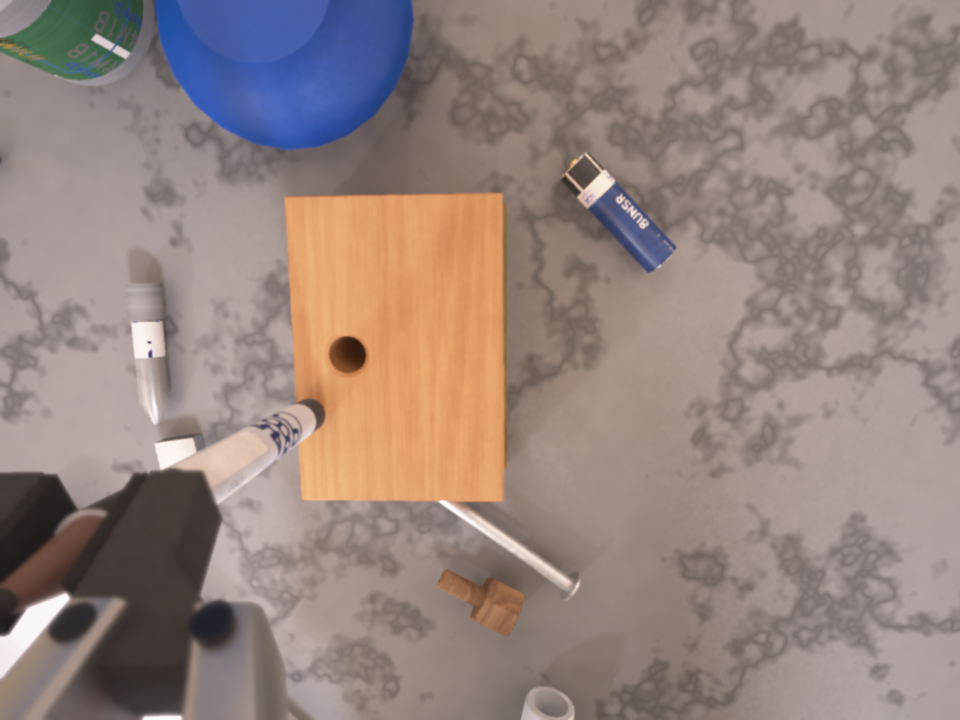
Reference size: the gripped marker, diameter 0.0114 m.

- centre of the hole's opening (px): [346, 355]
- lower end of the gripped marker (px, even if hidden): [309, 414]
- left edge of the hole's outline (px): [327, 355]
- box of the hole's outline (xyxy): [327, 336, 365, 373]
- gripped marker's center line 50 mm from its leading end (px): [257, 446]
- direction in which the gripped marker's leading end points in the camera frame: [-0.02, -0.07, 1.00]
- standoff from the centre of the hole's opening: 2.1 mm
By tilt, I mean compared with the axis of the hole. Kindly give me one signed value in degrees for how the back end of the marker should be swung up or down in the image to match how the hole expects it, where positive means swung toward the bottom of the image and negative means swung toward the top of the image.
+4.4°
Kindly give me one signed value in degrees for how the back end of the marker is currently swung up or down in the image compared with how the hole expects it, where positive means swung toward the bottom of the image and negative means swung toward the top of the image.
-4.4°
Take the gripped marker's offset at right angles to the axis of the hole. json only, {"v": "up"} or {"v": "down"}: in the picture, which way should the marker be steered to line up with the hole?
{"v": "up"}
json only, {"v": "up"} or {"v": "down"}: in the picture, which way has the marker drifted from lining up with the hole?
{"v": "down"}
